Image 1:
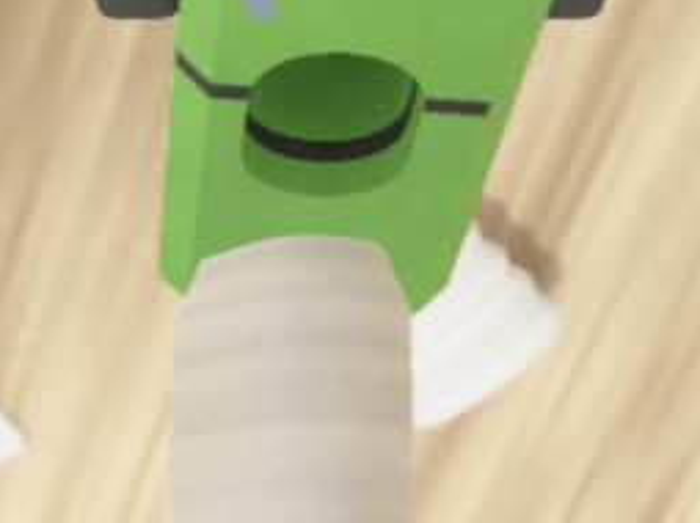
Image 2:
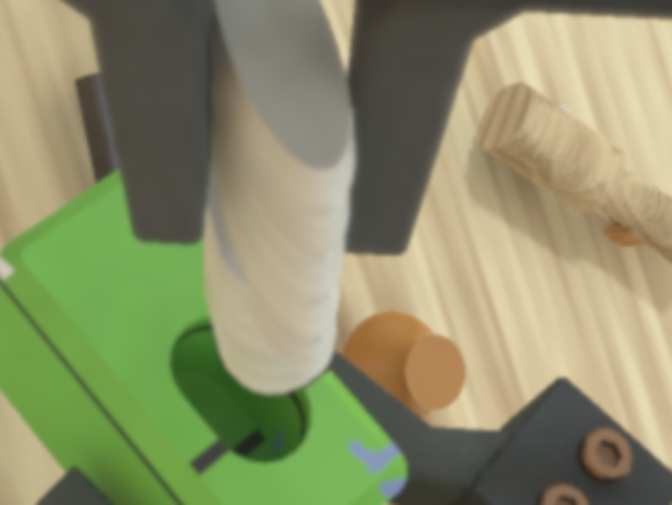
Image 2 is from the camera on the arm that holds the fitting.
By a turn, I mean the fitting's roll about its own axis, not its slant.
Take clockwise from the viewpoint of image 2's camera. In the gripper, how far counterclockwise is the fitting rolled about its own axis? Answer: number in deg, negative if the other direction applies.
+17
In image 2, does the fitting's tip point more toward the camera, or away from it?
Away
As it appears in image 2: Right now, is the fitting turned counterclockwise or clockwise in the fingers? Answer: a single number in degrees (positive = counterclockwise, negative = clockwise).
+17
